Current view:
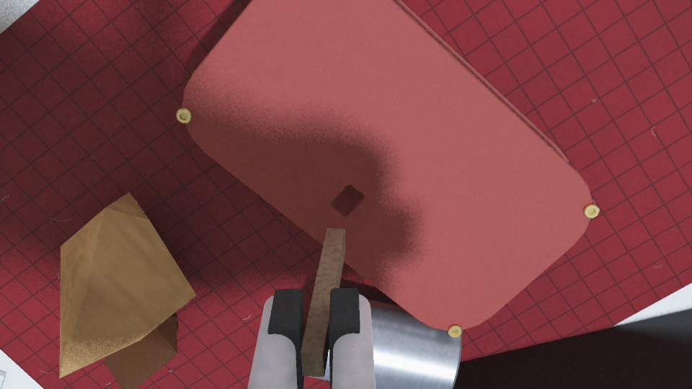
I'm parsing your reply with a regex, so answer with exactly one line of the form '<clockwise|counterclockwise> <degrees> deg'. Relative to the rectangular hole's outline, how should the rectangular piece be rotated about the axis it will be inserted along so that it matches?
clockwise 42 deg

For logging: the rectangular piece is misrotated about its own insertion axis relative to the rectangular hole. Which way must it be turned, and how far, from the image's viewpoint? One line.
clockwise 42 degrees

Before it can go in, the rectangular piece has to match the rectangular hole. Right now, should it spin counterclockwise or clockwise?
clockwise

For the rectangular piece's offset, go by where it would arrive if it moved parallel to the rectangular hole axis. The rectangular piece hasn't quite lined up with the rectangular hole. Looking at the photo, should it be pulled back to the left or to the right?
It should be pulled back to the right.

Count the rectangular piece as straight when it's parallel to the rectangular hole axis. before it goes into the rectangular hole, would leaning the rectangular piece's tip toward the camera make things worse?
yes

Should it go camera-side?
Yes.

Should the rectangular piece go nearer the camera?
Yes

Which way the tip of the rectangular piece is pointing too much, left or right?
It points too much to the right.
